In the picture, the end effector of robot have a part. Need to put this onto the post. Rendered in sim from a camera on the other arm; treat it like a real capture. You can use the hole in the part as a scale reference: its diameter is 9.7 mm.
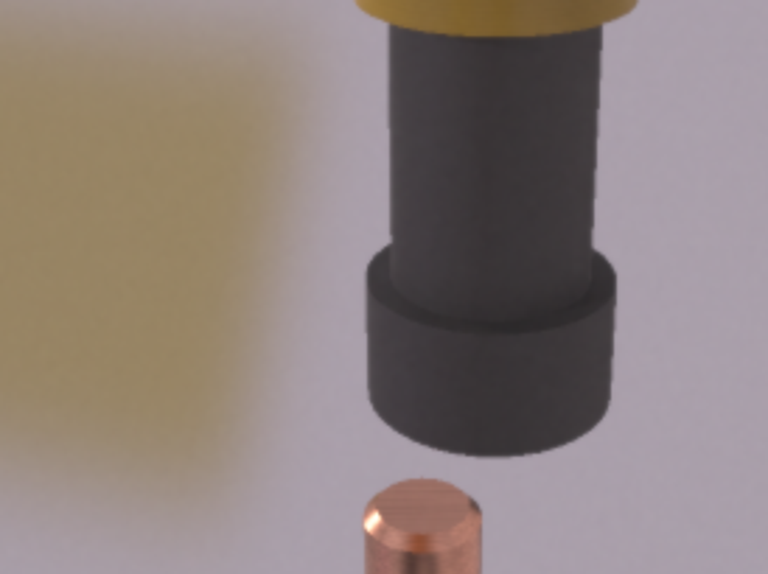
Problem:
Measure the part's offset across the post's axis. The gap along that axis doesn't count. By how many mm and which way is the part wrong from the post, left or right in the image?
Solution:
5 mm right
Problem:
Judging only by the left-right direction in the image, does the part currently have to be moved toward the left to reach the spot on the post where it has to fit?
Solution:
Yes
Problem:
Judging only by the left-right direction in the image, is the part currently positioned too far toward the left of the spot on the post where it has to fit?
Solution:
No
